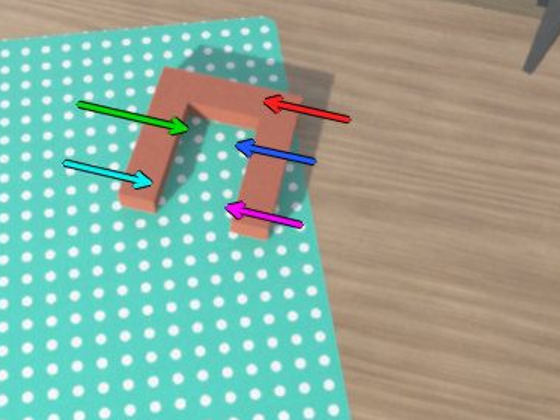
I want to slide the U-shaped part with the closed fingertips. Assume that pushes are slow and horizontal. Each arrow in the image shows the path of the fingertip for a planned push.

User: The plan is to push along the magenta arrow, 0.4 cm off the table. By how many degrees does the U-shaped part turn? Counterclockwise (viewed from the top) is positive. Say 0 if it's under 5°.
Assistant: -18
